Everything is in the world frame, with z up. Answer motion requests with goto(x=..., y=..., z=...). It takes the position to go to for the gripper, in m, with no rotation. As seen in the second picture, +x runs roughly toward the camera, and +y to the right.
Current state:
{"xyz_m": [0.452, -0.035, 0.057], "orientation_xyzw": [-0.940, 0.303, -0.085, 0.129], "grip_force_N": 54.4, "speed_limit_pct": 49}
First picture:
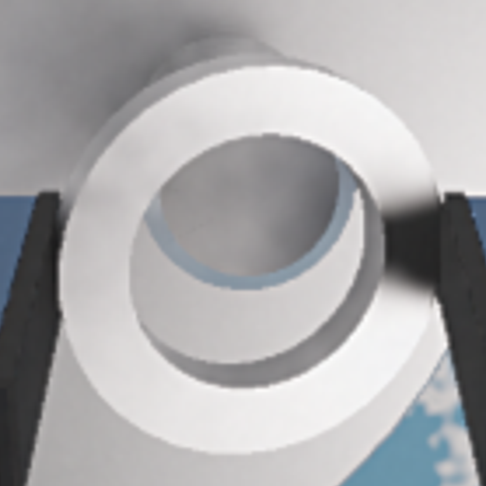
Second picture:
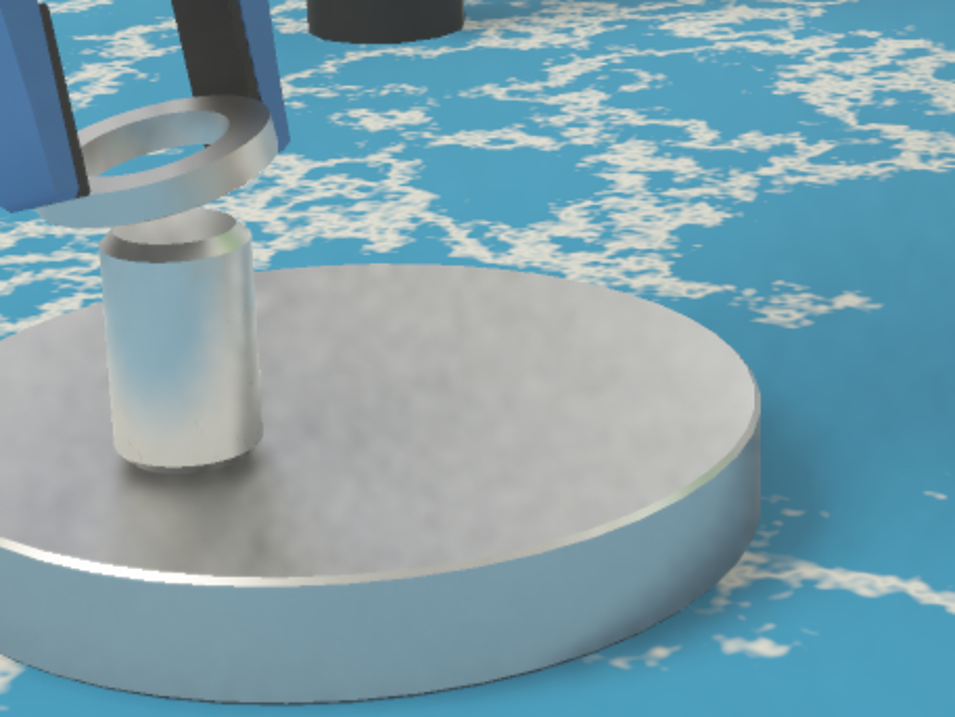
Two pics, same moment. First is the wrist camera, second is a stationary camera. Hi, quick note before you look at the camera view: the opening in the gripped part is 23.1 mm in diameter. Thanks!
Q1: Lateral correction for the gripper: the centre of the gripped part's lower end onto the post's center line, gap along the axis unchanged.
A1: goto(x=0.455, y=-0.033, z=0.057)

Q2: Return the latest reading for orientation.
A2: [-0.940, 0.303, -0.085, 0.129]

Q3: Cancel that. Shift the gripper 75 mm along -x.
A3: goto(x=0.377, y=-0.035, z=0.057)
